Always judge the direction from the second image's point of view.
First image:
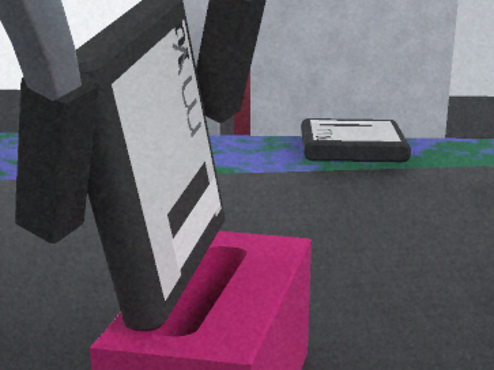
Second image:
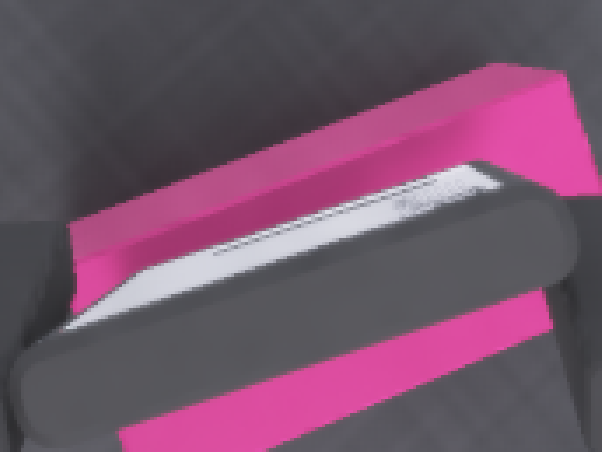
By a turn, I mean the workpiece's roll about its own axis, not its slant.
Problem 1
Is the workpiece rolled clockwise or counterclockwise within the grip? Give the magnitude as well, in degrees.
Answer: Counterclockwise, 15°
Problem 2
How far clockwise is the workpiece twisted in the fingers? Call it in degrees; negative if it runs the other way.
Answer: -15
